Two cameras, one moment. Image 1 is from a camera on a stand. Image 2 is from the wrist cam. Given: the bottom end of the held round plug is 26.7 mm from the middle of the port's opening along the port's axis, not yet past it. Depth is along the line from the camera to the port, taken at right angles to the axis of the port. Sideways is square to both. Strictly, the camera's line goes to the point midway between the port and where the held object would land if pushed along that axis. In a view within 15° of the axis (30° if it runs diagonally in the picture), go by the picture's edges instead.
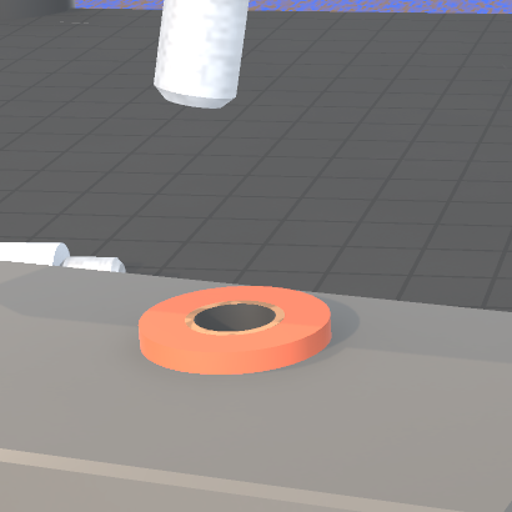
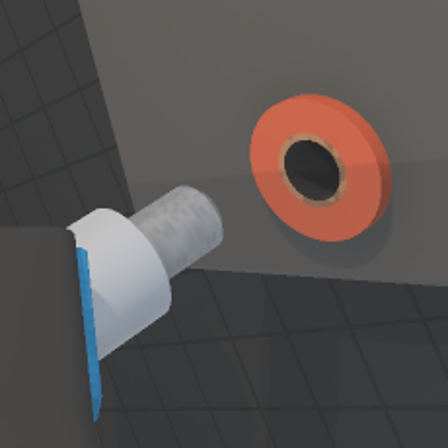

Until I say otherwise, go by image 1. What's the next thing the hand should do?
Swing the held round plug's tail end 11 degrees left and 5 degrees toward the camera, pivoting on its tip. Move the held round plug 2.9 mm right and 1.0 mm away from the camera. Then push it straight in.
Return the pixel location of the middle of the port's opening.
[234, 317]
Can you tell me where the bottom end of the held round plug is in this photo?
[193, 102]
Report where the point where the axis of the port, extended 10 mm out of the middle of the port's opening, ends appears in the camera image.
[229, 238]
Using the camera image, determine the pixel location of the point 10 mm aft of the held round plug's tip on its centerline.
[204, 14]
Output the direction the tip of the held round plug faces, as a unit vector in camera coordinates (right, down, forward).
[-0.17, 0.95, 0.27]
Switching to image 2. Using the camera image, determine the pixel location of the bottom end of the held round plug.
[204, 211]
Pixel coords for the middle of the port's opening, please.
[311, 170]
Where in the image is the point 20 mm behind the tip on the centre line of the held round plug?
[92, 285]
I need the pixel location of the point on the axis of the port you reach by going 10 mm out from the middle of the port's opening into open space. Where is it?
[271, 190]
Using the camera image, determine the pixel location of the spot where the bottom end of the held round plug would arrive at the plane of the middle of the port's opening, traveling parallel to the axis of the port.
[319, 155]
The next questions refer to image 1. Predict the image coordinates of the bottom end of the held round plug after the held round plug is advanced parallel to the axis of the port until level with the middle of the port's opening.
[210, 322]
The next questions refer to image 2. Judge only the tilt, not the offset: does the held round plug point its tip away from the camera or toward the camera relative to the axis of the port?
toward
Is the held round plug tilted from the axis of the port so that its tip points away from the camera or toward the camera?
toward
